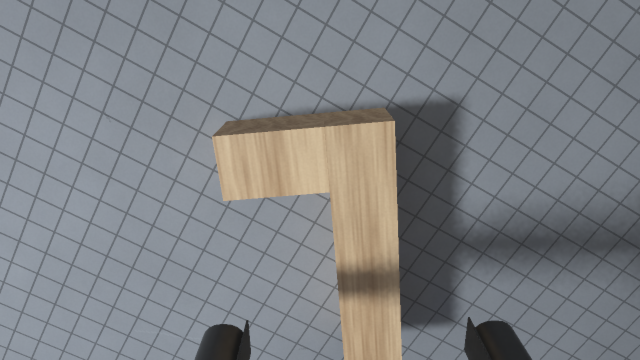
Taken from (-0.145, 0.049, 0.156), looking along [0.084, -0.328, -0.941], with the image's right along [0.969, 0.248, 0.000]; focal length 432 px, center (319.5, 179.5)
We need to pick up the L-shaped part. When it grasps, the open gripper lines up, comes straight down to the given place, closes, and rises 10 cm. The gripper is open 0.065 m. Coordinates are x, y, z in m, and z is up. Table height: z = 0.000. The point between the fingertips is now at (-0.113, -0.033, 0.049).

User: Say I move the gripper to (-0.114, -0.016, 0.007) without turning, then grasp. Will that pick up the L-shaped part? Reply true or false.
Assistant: true
